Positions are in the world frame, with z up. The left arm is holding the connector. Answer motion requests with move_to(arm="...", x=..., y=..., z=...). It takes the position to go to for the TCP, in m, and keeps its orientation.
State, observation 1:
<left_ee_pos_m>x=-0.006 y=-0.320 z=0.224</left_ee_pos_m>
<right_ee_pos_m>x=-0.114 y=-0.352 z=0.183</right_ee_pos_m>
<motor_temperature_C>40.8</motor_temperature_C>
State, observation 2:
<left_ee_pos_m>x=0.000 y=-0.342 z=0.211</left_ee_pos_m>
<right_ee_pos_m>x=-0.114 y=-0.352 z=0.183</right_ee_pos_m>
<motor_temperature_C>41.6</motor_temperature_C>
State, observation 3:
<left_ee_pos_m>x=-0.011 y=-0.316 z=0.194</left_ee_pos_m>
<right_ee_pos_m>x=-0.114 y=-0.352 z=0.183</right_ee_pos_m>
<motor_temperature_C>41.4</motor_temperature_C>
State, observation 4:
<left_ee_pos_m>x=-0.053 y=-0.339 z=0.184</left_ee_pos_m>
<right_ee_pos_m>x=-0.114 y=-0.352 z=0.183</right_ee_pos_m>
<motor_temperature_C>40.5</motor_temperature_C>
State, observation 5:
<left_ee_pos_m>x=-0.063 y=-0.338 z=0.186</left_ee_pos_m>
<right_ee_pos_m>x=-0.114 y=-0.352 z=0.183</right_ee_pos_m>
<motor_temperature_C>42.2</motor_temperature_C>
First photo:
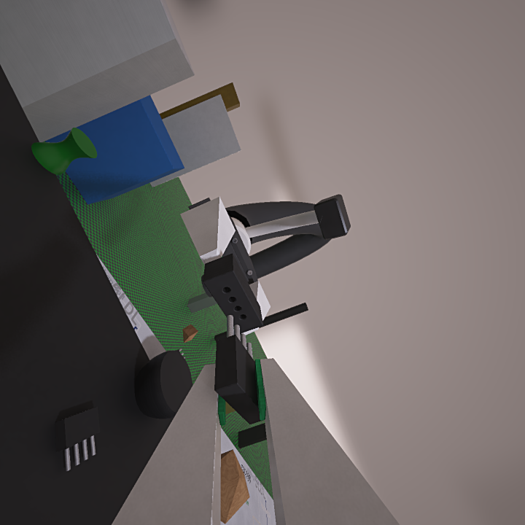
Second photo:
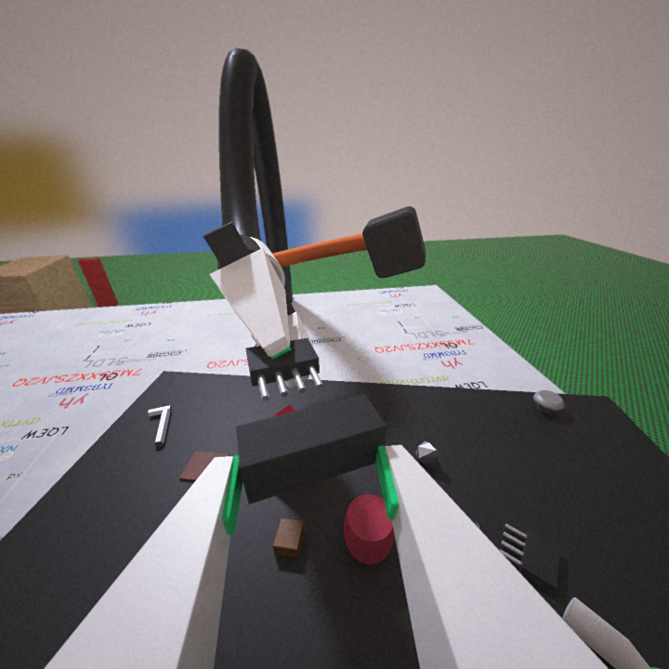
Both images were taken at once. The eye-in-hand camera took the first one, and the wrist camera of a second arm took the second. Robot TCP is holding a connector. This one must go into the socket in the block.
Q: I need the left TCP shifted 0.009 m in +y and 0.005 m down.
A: move_to(arm="left", x=-0.063, y=-0.329, z=0.181)
